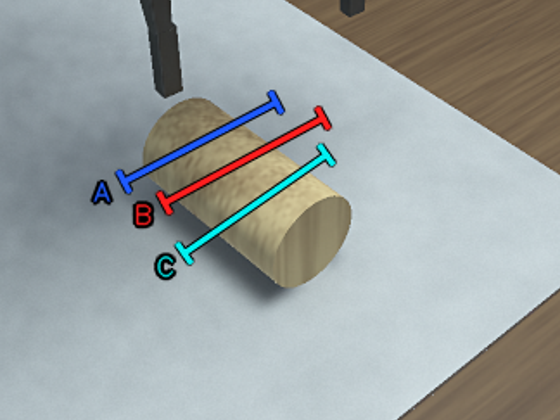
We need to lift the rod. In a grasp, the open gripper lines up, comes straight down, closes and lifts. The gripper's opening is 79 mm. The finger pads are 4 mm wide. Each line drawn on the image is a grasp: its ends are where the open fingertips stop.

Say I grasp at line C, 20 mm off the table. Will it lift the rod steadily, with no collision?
Yes.
